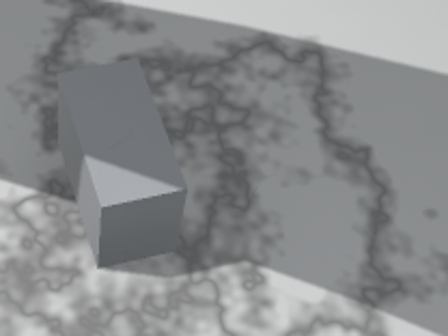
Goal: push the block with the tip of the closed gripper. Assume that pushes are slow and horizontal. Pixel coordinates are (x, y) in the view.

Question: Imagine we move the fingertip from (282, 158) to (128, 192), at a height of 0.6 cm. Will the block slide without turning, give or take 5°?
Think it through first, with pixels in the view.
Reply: In the view, it goes mostly left.
The center of mass is at (117, 163). Projected to the push's height, it's at (116, 182).
The push's line passes below the center of mass.
Pushing left, below the center of mass, turns it clockwise.
Answer: No.
